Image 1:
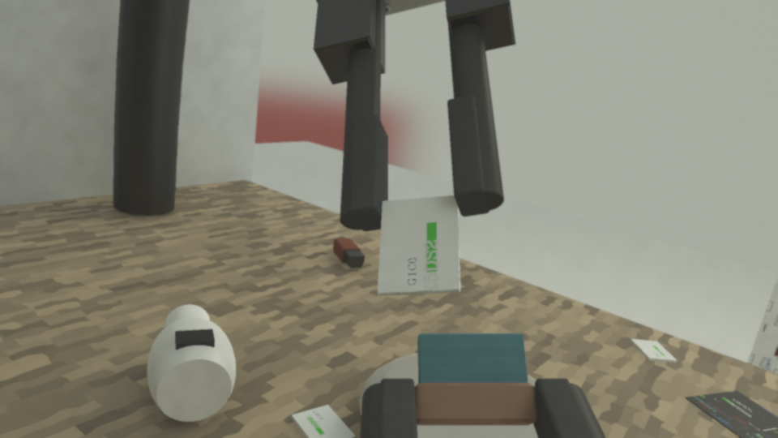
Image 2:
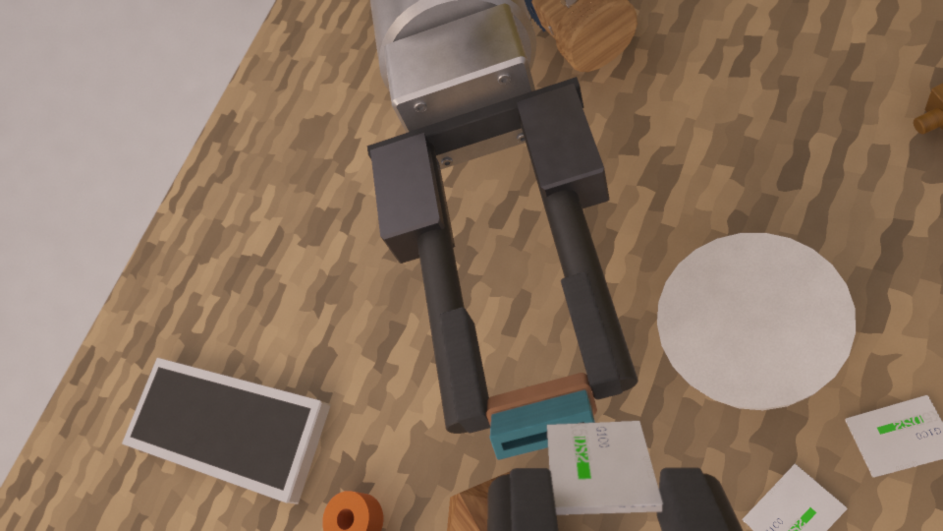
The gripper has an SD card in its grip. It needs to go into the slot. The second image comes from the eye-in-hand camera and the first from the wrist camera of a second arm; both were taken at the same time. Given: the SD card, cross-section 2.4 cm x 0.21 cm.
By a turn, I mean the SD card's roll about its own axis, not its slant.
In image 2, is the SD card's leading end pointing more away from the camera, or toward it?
away
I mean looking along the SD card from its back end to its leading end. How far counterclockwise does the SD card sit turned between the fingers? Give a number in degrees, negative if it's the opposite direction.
4
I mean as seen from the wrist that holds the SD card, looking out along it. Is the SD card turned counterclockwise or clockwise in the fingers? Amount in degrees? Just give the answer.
counterclockwise, 4°
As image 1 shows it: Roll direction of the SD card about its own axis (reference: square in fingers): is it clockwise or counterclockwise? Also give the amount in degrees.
clockwise, 4°
